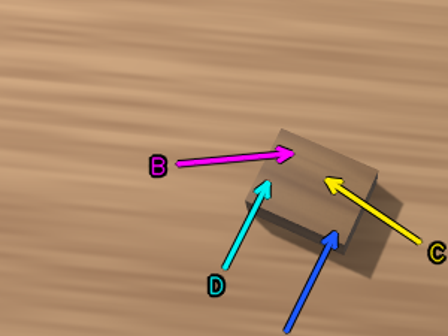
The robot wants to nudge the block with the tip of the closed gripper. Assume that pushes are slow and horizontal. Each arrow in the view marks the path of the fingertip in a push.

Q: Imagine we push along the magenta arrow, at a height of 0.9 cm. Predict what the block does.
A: It slides, and turns clockwise by about 20° (seen from above).
